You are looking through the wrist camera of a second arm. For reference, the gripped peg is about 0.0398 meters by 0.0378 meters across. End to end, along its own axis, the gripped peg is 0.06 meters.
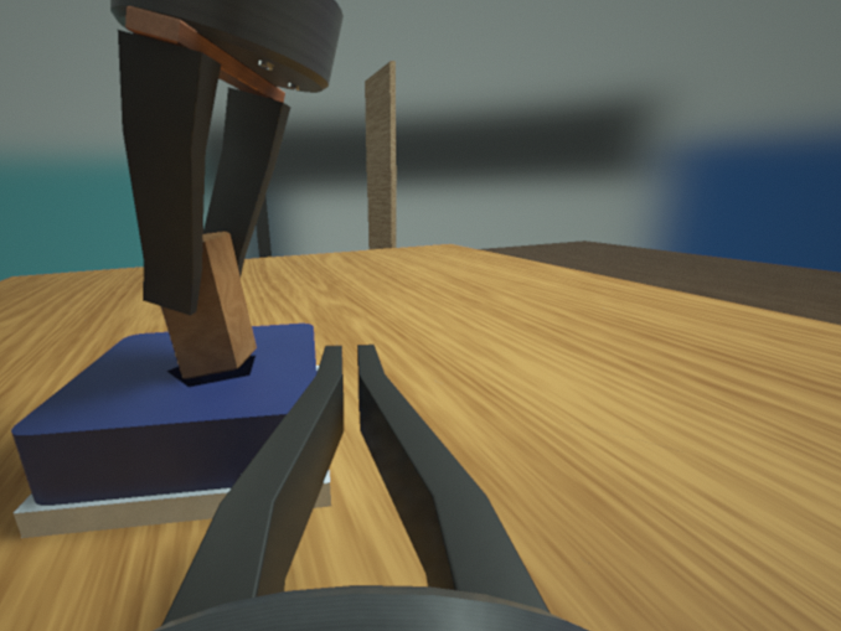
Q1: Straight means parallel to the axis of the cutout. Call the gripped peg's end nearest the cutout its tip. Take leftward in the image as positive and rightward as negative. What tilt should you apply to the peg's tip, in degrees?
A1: 6°
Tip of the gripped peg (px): (216, 362)
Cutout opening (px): (214, 367)
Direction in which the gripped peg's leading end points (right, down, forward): [0.14, 0.93, 0.34]
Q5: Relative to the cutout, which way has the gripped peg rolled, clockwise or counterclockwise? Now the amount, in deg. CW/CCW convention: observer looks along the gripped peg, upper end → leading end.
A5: 15° clockwise
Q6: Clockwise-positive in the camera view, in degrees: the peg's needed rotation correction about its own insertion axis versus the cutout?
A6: -15°
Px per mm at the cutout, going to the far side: 0.7
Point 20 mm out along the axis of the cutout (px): (208, 328)
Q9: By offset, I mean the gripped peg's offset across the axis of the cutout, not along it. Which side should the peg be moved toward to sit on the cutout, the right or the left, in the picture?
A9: left
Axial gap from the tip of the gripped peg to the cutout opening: 2.2 mm
